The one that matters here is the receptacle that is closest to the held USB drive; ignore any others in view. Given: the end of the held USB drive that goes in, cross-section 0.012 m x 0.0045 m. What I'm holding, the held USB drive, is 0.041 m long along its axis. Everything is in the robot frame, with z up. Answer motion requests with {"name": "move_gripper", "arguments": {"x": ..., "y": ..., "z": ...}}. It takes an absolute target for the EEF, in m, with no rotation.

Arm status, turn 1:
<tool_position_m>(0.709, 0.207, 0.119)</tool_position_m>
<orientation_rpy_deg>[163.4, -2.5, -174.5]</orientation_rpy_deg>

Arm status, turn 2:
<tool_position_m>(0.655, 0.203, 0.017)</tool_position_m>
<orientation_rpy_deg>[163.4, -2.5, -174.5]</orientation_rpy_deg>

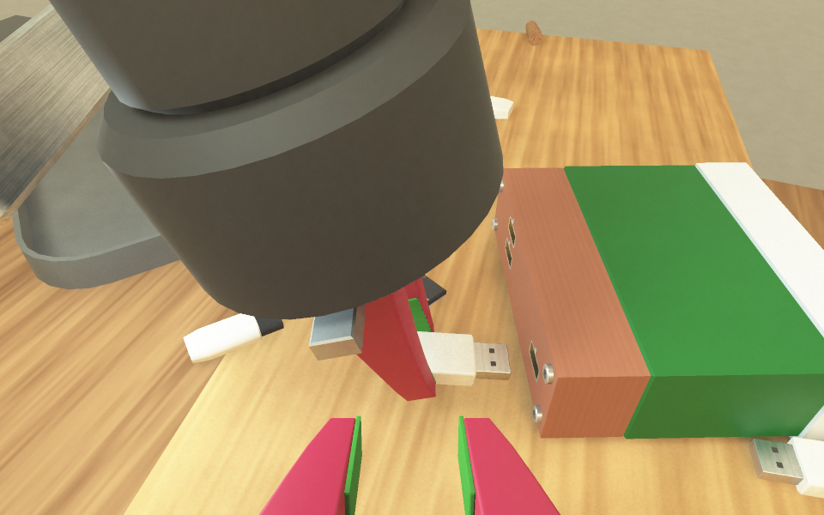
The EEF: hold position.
{"name": "move_gripper", "arguments": {"x": 0.655, "y": 0.203, "z": 0.017}}
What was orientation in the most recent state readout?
[163.4, -2.5, -174.5]
